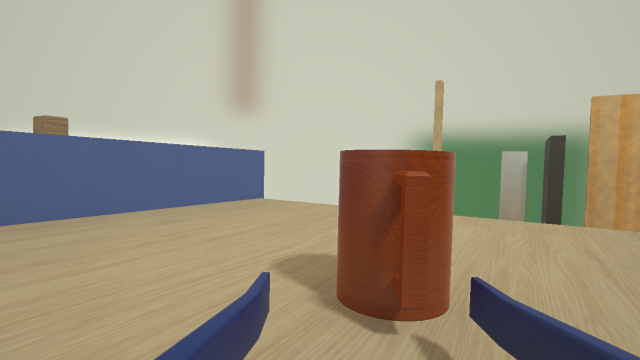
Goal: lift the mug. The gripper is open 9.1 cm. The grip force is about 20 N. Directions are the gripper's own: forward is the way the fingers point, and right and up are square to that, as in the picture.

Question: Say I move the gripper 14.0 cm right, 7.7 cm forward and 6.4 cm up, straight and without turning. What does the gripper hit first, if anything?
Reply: The mug

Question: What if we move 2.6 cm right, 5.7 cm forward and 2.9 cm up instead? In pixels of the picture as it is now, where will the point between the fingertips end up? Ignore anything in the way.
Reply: (400, 214)

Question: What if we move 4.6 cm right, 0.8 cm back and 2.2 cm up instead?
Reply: (480, 254)
